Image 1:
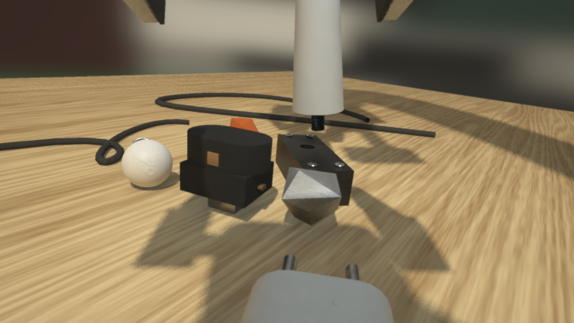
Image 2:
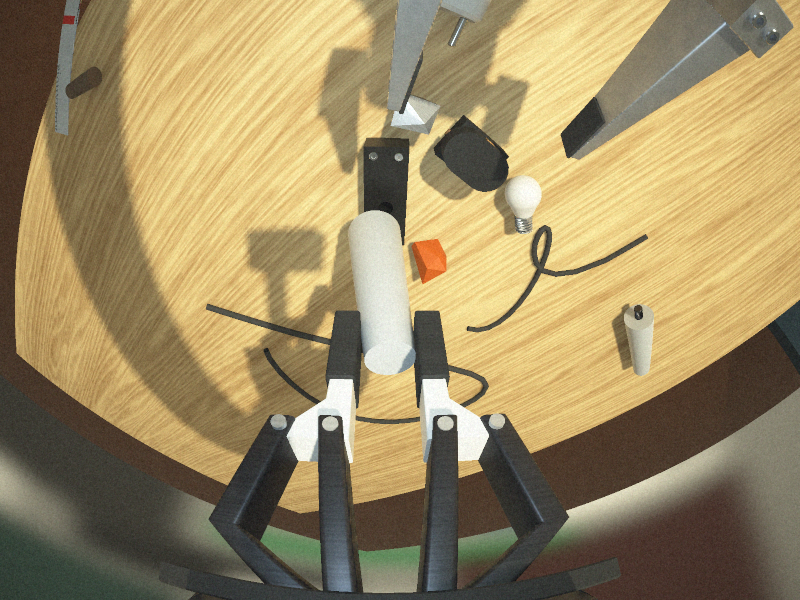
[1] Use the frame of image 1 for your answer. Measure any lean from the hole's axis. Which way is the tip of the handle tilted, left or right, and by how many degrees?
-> Right, 7 degrees
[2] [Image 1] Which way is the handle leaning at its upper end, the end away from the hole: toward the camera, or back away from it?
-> Toward the camera
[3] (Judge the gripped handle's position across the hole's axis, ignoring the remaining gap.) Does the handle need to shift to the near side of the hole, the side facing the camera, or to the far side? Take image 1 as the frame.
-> near
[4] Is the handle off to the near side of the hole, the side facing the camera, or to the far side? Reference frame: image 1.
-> far
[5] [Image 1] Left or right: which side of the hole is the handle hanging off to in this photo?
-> right
